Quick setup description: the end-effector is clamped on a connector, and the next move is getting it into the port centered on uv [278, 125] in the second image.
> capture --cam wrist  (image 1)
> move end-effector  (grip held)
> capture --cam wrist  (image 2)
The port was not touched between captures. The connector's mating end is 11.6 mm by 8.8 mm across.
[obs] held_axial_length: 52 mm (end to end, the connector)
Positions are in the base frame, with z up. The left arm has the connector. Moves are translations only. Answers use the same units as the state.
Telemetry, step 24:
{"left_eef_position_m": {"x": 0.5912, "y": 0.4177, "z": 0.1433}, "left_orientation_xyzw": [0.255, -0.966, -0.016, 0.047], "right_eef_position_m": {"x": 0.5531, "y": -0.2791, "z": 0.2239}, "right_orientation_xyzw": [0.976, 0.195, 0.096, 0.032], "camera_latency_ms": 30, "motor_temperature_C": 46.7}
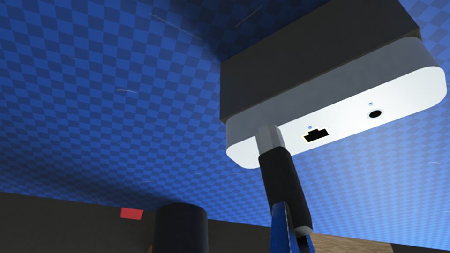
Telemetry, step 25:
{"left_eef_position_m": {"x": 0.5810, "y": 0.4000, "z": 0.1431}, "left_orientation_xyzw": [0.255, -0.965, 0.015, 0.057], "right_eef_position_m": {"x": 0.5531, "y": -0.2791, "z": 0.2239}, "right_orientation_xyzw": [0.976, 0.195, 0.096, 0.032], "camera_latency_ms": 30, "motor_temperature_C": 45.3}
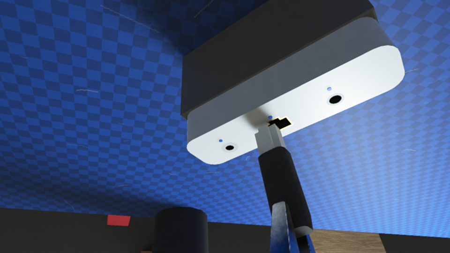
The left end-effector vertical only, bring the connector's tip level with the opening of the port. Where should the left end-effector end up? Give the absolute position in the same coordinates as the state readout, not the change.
{"x": 0.5810, "y": 0.4000, "z": 0.1406}
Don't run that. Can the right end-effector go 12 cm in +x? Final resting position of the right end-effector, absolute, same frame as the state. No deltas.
{"x": 0.6731, "y": -0.2791, "z": 0.2239}
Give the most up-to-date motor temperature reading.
45.3 C
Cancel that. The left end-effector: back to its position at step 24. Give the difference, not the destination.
{"x": 0.0102, "y": 0.0177, "z": 0.0002}
